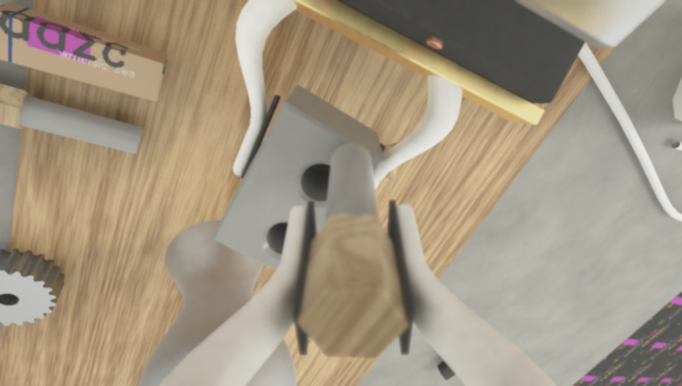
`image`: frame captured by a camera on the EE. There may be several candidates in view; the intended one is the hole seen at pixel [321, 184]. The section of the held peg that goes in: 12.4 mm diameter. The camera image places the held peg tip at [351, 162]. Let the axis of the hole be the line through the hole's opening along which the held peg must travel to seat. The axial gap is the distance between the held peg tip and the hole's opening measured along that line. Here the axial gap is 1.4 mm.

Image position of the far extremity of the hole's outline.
[319, 203]
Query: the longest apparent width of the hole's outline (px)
42 px
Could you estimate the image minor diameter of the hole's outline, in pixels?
38 px
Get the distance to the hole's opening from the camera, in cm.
12.1 cm
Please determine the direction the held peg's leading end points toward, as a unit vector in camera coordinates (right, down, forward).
[0.02, -0.48, 0.88]
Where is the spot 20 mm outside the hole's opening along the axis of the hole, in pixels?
[316, 213]
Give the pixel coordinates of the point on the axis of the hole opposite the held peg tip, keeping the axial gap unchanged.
[320, 186]
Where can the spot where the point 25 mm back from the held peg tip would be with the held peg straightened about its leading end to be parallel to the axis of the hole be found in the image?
[351, 196]
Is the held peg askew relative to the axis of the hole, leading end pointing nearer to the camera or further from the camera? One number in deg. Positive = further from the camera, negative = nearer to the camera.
-4
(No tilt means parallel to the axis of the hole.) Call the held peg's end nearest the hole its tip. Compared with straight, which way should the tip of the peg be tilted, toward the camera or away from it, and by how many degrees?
Away from the camera, 4°
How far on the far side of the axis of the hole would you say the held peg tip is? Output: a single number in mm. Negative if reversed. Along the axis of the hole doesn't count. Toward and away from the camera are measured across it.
-8.9
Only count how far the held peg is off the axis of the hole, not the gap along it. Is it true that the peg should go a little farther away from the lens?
Yes
